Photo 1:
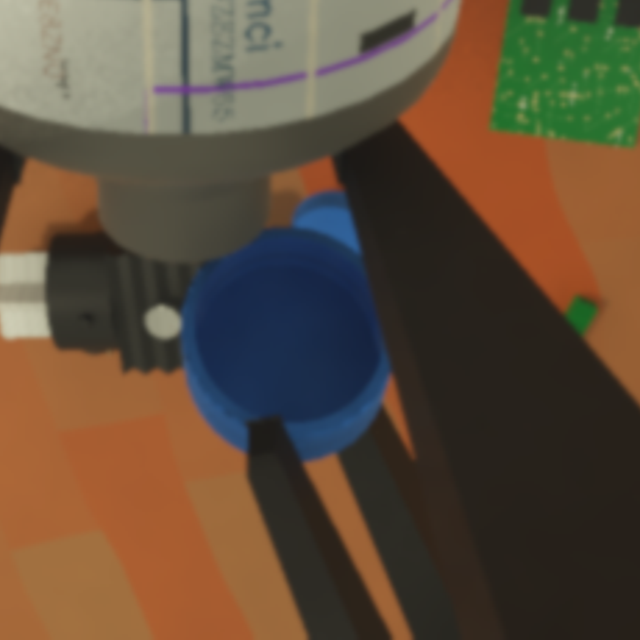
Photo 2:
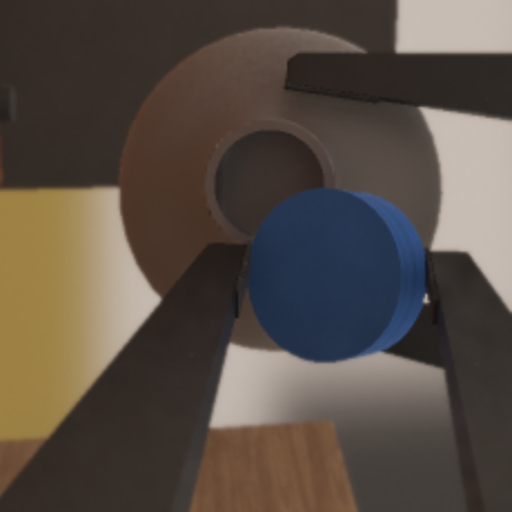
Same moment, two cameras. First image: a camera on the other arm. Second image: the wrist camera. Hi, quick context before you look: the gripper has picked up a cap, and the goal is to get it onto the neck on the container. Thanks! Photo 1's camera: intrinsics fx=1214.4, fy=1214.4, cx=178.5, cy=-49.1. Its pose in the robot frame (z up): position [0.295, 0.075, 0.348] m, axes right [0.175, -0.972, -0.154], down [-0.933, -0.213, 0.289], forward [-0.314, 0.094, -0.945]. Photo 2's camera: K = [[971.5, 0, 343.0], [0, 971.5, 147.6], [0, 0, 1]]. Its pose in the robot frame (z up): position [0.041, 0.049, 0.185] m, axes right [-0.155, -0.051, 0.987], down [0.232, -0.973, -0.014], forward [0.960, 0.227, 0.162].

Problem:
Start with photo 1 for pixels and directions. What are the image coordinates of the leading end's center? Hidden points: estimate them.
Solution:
[288, 325]
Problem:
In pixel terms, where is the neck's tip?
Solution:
[184, 207]
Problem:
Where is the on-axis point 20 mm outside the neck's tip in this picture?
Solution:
[186, 318]
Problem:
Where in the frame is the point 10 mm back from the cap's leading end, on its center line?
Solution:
[285, 352]
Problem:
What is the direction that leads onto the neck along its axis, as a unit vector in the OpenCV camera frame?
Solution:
[-0.02, -0.90, -0.44]
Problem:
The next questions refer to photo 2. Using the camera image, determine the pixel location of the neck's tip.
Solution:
[269, 184]
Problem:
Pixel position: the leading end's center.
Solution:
[352, 273]
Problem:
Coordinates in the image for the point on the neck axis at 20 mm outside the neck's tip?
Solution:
[260, 181]
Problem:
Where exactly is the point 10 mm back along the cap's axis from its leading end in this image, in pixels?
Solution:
[325, 274]
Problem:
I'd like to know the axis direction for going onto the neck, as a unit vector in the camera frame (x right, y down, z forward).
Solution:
[0.00, 0.06, 1.00]
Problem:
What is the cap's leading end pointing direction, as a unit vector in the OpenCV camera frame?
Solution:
[0.44, 0.10, 0.89]
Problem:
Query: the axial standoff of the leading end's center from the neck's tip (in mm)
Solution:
6 mm
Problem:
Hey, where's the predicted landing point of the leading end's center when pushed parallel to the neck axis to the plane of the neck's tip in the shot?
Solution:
[351, 271]
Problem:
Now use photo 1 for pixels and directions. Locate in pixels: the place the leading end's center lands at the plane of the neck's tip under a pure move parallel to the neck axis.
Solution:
[289, 288]
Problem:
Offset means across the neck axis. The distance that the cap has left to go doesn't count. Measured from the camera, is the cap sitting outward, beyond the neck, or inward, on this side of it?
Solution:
Inward
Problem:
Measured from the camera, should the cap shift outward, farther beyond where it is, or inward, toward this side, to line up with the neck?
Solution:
Outward
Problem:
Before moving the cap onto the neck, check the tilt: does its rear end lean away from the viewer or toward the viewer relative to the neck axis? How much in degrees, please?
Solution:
Away, 26°
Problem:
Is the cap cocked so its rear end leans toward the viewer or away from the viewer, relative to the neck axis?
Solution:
Away
